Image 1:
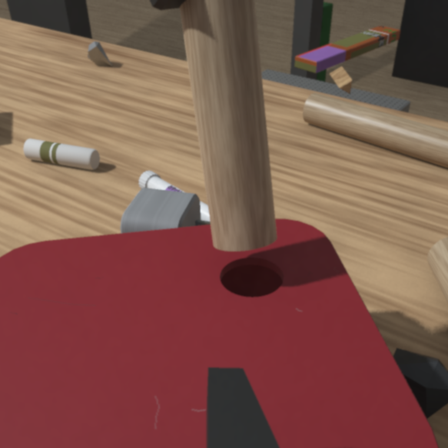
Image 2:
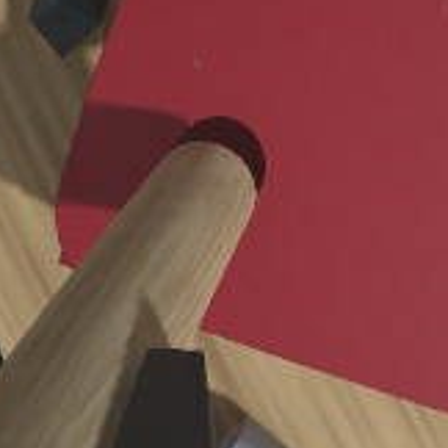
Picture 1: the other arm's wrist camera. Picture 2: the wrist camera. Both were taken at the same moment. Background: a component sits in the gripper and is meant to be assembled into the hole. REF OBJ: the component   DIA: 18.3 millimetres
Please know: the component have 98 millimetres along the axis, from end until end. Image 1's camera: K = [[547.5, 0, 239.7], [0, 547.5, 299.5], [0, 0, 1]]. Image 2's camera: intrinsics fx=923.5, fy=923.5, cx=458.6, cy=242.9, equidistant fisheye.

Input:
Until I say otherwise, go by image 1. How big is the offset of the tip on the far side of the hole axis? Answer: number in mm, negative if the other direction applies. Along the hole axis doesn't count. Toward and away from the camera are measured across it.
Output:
+3.7
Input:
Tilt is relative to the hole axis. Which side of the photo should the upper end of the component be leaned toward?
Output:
The right.
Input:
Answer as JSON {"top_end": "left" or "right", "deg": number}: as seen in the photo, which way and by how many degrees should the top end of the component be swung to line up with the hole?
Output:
{"top_end": "right", "deg": 7}
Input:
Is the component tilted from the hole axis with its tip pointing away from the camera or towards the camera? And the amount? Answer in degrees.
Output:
towards, 18 deg
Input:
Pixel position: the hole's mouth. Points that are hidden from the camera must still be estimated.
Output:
(251, 276)
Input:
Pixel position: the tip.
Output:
(245, 240)
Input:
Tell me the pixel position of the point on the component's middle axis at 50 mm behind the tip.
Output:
(222, 49)
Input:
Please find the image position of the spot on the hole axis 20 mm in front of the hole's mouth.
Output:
(253, 217)
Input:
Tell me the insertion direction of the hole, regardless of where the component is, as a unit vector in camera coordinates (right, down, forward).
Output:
[0.00, 0.76, 0.65]
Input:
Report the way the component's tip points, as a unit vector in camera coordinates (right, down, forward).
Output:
[0.12, 0.91, 0.39]
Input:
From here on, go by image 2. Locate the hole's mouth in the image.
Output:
(215, 166)
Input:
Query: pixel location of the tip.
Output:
(204, 191)
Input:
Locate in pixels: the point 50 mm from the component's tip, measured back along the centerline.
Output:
(114, 335)
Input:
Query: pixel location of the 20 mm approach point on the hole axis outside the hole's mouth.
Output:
(192, 167)
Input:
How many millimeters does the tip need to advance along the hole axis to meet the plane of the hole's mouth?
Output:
10.0 mm
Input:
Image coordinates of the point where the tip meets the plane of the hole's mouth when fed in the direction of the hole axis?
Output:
(215, 189)
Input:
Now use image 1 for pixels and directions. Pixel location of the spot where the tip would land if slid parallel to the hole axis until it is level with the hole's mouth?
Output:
(244, 268)
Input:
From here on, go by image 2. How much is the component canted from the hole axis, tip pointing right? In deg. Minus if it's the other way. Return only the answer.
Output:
+3
